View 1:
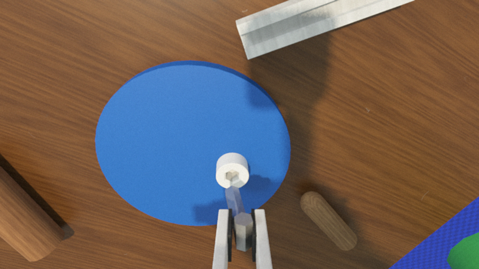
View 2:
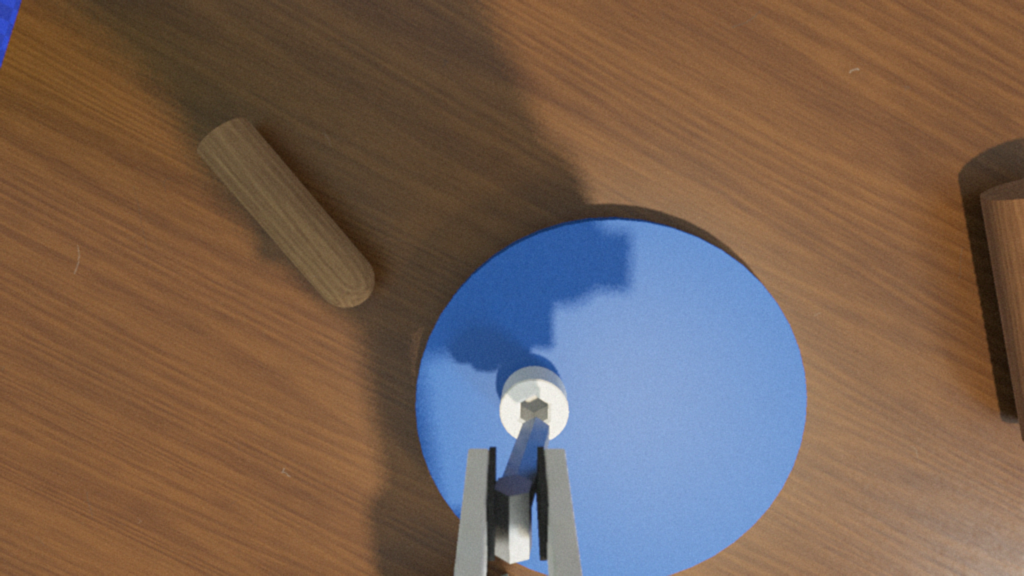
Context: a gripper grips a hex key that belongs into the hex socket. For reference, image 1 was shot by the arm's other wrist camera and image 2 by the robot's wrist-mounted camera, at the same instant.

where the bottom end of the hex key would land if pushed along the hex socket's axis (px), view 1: (231, 177)
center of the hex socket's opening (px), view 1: (232, 176)
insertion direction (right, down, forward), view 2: [0.04, -0.20, 0.98]
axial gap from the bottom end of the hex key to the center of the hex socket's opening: 11.3 mm
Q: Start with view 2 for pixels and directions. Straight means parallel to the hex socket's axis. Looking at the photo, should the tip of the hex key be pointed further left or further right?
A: It should be pointed further left.
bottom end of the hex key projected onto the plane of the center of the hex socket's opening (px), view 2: (536, 411)
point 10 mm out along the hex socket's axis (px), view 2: (533, 428)
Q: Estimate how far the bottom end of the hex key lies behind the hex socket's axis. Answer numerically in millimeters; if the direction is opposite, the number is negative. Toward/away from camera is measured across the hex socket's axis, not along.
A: 0.0
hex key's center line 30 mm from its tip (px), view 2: (514, 500)
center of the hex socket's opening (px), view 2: (533, 411)
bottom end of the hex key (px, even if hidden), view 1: (231, 190)
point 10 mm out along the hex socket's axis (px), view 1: (232, 189)
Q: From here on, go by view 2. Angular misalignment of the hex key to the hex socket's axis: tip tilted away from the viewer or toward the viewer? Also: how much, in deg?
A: toward, 2 deg
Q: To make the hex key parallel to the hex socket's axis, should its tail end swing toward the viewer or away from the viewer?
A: toward
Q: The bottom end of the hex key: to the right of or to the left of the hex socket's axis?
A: right
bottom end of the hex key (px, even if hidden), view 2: (536, 430)
